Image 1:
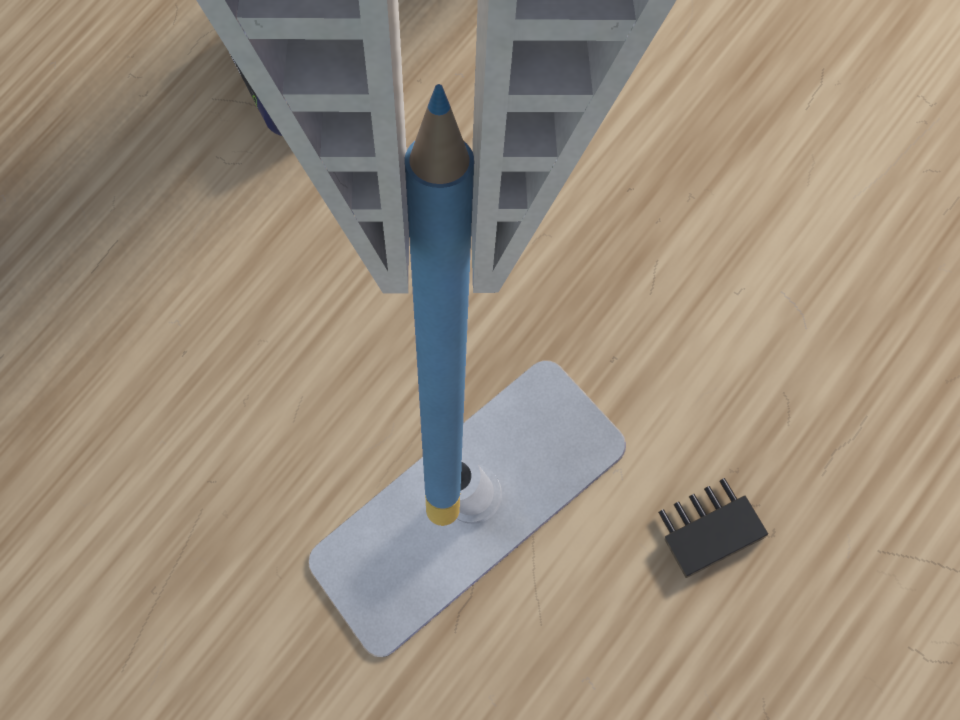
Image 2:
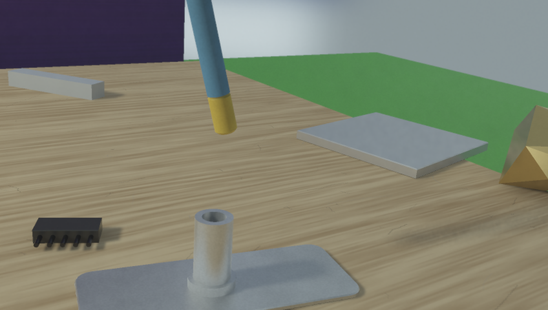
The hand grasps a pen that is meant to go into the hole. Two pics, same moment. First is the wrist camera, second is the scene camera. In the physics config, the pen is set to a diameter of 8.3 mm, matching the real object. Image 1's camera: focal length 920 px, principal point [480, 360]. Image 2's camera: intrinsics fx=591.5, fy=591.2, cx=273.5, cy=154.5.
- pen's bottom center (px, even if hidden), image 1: [442, 510]
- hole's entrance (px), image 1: [456, 476]
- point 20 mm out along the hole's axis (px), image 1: [441, 460]
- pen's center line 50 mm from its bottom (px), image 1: [442, 433]
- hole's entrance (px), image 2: [214, 216]
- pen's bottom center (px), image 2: [226, 131]
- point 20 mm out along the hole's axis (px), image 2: [216, 164]
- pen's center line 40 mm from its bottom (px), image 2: [203, 23]
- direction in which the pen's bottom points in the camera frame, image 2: [0.17, 0.91, 0.38]
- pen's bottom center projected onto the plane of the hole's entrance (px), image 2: [223, 201]
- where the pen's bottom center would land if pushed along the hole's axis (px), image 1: [463, 528]
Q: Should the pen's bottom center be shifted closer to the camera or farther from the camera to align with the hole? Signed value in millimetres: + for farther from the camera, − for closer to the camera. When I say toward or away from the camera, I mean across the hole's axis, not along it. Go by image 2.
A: -15
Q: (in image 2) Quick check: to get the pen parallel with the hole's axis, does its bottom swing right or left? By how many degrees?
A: left, 14 degrees
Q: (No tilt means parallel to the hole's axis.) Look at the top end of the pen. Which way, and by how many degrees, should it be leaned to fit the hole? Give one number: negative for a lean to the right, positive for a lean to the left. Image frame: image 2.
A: -14°
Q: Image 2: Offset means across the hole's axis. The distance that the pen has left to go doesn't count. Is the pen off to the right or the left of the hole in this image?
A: The right
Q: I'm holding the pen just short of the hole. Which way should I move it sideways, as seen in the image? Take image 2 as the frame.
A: Left.
